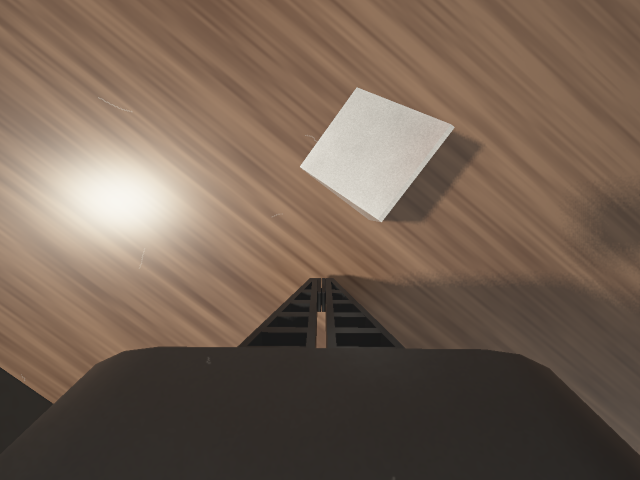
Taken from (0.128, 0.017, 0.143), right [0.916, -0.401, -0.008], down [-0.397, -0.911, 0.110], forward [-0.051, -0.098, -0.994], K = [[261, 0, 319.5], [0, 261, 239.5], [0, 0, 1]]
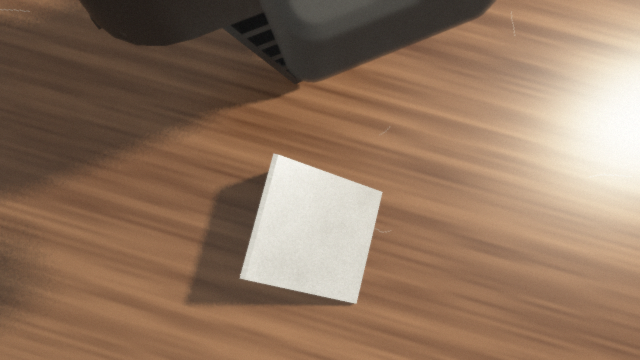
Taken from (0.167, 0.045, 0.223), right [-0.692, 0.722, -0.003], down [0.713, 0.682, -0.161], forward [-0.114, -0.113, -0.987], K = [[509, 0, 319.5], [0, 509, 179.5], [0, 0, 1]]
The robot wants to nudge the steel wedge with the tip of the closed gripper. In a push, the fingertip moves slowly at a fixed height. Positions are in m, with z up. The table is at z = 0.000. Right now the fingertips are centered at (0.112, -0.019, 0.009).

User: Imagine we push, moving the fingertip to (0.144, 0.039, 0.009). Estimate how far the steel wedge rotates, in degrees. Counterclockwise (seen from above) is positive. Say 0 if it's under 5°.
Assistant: -29

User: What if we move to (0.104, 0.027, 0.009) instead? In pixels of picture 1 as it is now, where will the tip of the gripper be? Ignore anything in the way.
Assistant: (271, 211)

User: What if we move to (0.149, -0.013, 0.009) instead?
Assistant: (382, 248)

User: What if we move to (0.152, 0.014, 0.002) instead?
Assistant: (366, 199)

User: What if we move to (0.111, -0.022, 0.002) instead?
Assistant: (322, 288)
